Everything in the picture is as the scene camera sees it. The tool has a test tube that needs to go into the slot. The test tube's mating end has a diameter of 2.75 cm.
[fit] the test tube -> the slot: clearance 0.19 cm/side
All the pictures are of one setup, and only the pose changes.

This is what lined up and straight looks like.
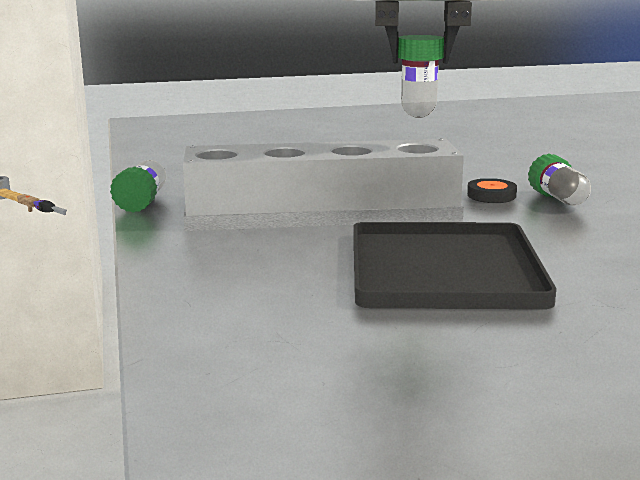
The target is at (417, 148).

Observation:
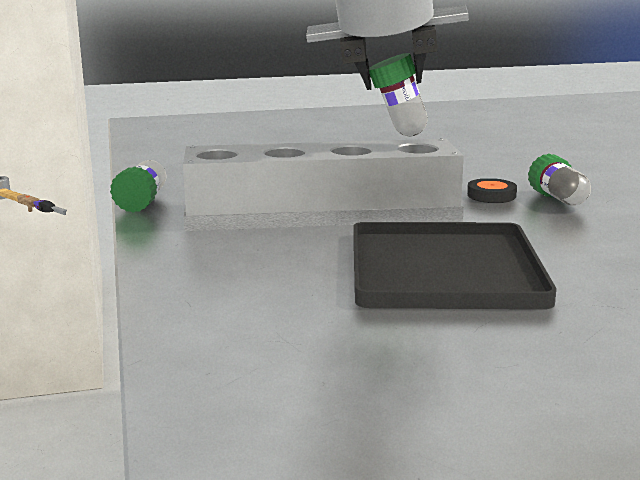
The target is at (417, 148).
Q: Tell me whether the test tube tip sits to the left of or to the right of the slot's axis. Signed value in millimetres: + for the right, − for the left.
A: -1.7
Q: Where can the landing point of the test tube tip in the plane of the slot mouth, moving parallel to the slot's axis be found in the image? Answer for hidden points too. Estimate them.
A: (415, 147)
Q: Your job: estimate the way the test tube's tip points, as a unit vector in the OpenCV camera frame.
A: [0.37, 0.89, 0.28]

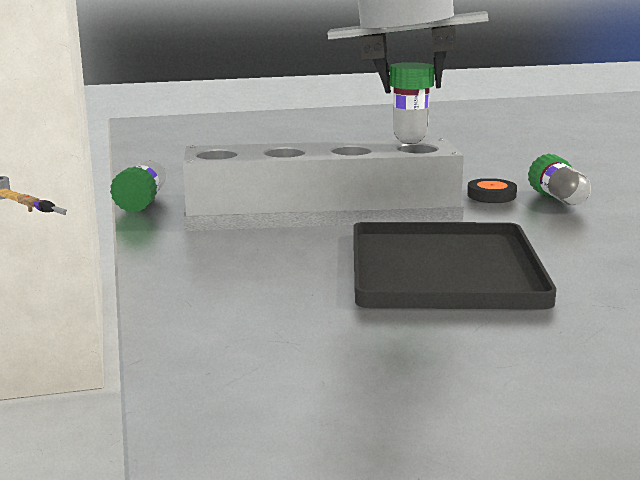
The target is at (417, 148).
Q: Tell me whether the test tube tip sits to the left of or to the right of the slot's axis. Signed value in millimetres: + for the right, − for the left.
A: -6.0
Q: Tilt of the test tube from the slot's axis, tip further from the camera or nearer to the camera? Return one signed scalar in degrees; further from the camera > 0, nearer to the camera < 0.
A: 0
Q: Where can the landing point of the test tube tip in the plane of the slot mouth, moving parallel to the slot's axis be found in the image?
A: (409, 147)
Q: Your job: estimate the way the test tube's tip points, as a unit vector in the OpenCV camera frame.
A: [0.01, 0.94, 0.34]

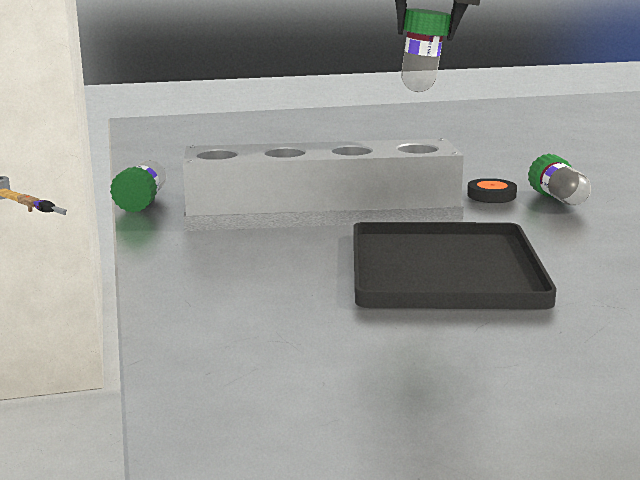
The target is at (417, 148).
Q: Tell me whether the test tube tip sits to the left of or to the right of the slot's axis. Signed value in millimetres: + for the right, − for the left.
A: -2.2
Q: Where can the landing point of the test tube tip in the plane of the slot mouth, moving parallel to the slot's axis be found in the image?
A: (414, 145)
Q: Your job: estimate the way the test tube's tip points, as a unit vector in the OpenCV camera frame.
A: [-0.11, 0.93, 0.35]

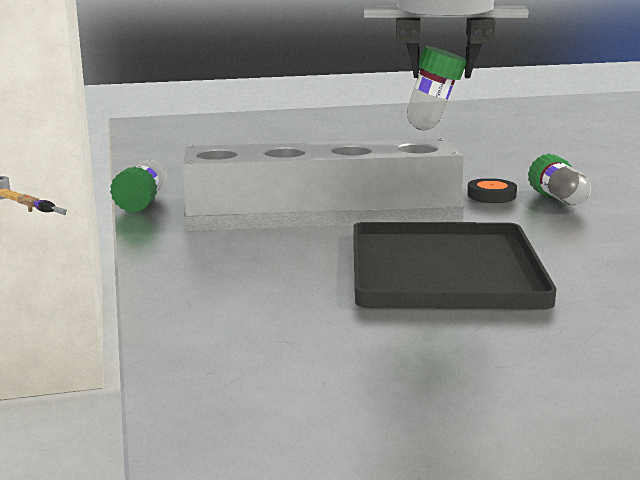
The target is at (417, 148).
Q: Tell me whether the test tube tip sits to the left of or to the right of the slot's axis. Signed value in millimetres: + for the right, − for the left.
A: 0.2
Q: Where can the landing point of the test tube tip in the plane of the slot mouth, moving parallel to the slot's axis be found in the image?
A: (417, 149)
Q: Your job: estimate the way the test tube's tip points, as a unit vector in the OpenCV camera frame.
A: [-0.30, 0.89, 0.34]

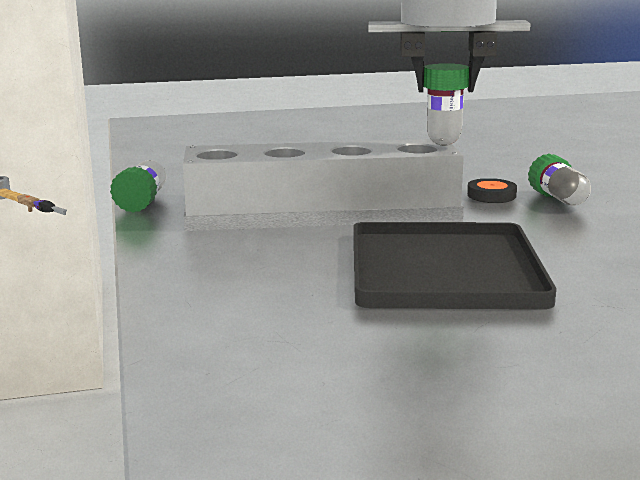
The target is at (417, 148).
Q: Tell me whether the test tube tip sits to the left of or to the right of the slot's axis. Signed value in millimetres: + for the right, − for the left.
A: 20.5
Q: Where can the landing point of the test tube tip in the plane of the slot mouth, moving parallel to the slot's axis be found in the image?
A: (443, 148)
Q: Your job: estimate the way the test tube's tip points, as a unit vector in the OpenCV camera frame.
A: [0.02, 0.94, 0.34]

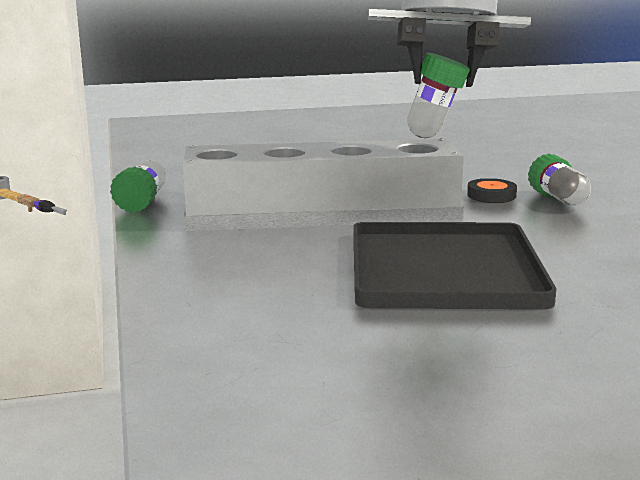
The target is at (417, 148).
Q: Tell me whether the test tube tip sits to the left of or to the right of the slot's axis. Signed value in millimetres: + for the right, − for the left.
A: 0.8
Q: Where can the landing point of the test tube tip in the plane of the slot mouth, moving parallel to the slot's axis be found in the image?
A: (418, 152)
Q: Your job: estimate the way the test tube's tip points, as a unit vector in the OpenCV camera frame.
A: [-0.32, 0.88, 0.35]

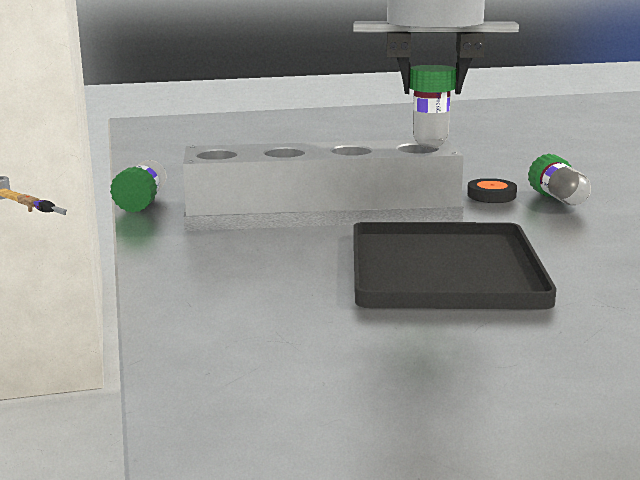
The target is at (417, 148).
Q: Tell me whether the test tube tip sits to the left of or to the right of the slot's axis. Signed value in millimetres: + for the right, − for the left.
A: 9.8
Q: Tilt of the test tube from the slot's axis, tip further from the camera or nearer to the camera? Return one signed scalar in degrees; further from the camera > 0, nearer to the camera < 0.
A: 0
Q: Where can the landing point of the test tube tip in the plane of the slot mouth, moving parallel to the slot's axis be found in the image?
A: (429, 152)
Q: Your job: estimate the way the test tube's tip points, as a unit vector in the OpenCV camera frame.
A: [0.01, 0.94, 0.34]
